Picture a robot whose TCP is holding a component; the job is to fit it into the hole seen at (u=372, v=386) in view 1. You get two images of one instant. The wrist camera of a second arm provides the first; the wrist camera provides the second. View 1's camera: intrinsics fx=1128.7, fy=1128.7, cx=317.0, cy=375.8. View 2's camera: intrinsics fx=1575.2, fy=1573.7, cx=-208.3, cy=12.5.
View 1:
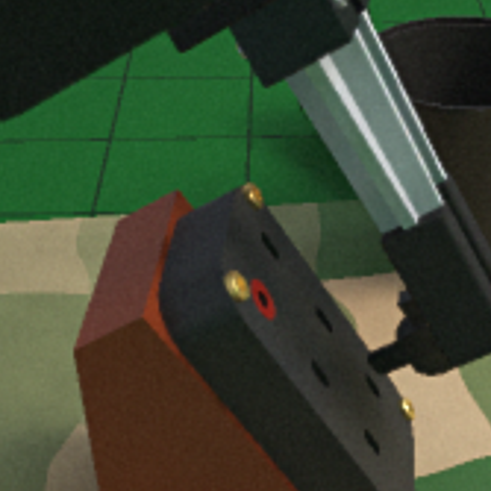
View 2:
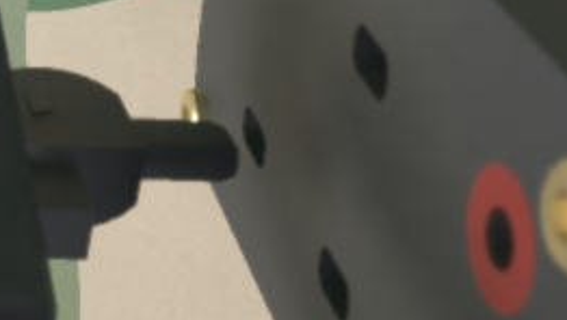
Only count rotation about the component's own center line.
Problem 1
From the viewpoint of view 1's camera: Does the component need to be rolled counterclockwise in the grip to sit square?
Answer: no

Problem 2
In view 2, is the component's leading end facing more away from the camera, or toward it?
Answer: away
